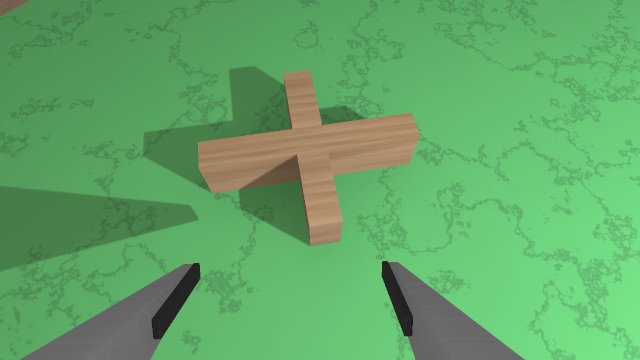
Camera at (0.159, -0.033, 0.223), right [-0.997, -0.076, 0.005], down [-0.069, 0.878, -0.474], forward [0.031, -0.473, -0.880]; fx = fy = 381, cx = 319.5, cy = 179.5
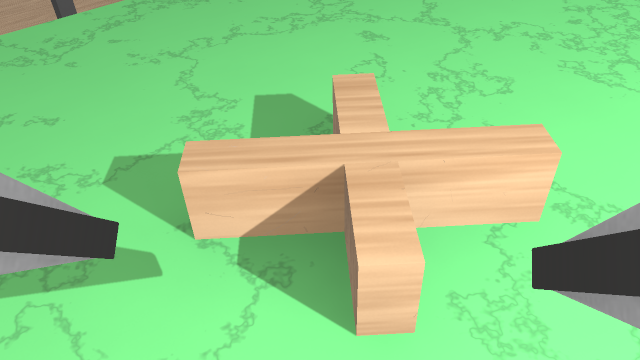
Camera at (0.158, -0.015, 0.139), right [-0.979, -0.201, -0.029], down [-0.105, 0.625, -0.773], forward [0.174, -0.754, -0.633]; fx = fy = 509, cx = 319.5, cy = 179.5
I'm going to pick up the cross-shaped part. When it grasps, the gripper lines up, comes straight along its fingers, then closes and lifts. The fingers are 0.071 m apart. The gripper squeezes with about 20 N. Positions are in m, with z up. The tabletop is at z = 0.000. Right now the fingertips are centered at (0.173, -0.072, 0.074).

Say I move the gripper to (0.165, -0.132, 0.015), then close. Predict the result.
It's held firmly, and lifts cleanly.

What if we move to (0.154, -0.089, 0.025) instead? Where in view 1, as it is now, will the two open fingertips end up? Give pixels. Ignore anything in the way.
(269, 267) and (403, 265)

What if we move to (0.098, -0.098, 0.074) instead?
(392, 222) and (561, 221)

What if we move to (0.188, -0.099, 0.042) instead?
(200, 231) and (342, 230)
